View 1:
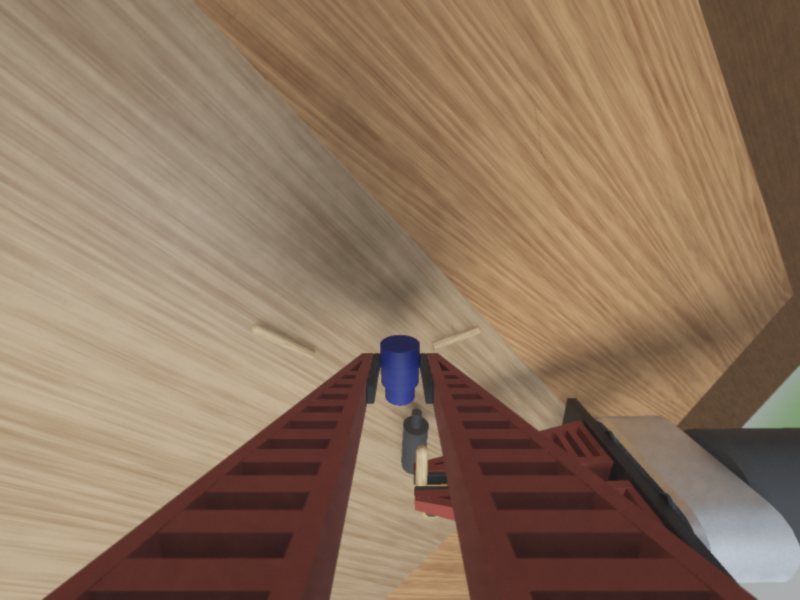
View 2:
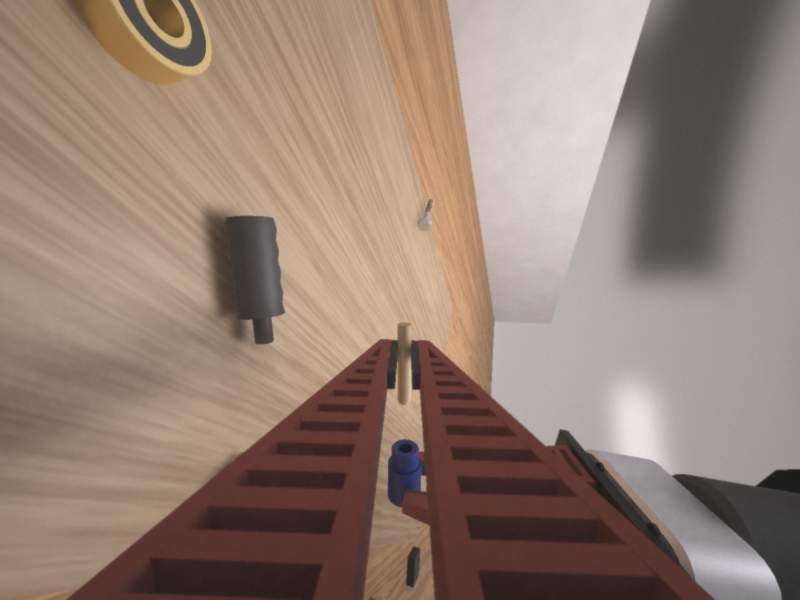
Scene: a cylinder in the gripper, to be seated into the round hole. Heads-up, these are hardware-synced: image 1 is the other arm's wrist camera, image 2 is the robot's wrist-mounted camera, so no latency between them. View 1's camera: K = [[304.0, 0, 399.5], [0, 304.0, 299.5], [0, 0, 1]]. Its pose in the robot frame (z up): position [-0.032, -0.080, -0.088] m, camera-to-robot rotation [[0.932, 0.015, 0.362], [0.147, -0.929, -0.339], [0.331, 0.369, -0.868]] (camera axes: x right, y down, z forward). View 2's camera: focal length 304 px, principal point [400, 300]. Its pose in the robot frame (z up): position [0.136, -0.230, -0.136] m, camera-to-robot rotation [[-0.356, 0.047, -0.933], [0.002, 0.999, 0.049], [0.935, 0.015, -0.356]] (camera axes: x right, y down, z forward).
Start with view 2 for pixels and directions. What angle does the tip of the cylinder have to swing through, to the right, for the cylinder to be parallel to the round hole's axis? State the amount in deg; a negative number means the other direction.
-1
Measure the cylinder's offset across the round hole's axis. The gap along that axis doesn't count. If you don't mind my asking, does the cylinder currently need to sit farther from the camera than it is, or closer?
farther
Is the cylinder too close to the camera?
Yes.
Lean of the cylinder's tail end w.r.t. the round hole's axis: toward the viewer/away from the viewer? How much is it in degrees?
0°
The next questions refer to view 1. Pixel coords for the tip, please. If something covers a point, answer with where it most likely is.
[422, 447]
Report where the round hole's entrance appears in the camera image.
[399, 396]
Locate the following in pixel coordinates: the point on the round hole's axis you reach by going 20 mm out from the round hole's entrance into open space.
[399, 436]
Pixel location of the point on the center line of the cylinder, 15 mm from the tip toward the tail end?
[421, 472]
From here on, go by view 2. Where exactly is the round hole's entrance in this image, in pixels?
[405, 447]
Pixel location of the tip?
[404, 404]
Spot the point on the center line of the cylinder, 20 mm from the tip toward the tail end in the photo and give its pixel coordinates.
[404, 356]
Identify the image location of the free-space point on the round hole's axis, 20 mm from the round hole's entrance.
[406, 406]
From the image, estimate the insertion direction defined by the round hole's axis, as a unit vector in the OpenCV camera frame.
[-0.02, 0.98, 0.20]
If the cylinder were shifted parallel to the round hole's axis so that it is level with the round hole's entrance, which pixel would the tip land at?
[402, 463]
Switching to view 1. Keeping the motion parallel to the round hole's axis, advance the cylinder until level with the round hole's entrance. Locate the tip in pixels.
[423, 395]
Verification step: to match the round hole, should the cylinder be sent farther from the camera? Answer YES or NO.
NO
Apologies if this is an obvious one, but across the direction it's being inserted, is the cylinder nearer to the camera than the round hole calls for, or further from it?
further
